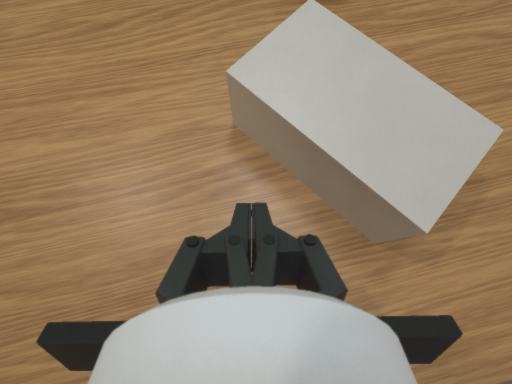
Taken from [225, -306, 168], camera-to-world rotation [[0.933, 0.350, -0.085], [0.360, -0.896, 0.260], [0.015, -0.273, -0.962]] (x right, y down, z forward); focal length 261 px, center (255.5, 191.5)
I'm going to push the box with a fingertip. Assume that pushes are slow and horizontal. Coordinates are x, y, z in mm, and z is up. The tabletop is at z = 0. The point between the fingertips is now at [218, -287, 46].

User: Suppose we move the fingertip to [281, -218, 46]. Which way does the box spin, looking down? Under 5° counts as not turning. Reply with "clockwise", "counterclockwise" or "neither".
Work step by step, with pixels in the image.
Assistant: The push goes from [251, 220] to [413, 141].
In the image, it goes mostly right.
The center of mass is at [343, 125]. Projected to the push's height, it's at [356, 106].
The push's line passes below the center of mass.
Pushing right, below the center of mass, turns it counterclockwise.
Answer: counterclockwise

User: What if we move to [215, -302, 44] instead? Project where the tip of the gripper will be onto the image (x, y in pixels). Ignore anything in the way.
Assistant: [234, 249]

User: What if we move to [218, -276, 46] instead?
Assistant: [259, 200]

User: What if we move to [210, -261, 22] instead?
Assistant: [254, 181]

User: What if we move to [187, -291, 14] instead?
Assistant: [200, 217]

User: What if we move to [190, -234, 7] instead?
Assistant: [242, 142]

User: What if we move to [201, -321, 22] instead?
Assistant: [198, 276]

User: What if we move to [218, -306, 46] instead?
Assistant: [235, 259]

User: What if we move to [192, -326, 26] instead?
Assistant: [177, 280]
